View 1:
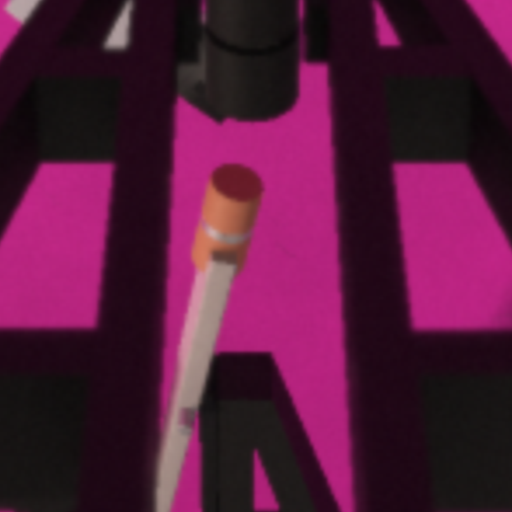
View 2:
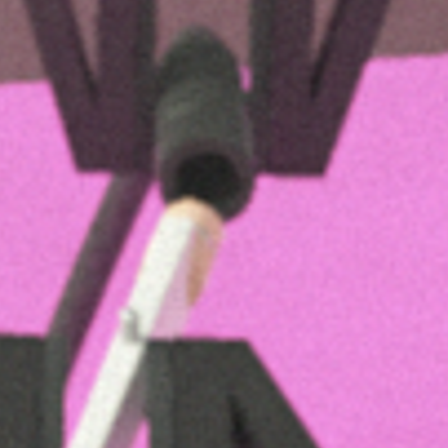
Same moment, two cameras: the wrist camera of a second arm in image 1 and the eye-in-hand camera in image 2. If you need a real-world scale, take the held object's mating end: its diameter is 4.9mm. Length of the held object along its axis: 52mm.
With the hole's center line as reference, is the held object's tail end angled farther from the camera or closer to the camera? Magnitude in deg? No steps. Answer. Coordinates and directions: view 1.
0°

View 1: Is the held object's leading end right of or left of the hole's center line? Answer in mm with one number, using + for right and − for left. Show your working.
Leading end at [237, 182], hole at [252, 91]
Gap along the axis ≈ 9.6 mm
Pushed straight in, it lands at [236, 94]
Its miss has a component of 16.6 px left
Scale that way ≈ 11.66 px/mm
Offset = 16.6 / 11.66 = 1.4 mm
Answer: -1.4

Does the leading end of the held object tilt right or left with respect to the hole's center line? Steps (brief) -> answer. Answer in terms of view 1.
Leading end at [237, 182]
30 mm back along its center line: [176, 427]
If it were straight, that would be at [239, 432]
The difference has a component of 62.8 px left
At about 10.61 px/mm, that's 62.8 / 10.61 = 5.9 mm
Its tail end leans asin(5.9 / 30) = 11° that way, so its leading end points right
Answer: right
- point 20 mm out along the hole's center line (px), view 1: [253, 269]
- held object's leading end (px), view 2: [192, 230]
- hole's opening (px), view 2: [206, 183]
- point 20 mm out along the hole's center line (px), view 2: [215, 297]
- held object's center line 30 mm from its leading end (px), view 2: [111, 424]
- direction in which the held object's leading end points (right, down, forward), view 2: [0.24, -0.32, 0.92]
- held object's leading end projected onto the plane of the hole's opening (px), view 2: [189, 179]
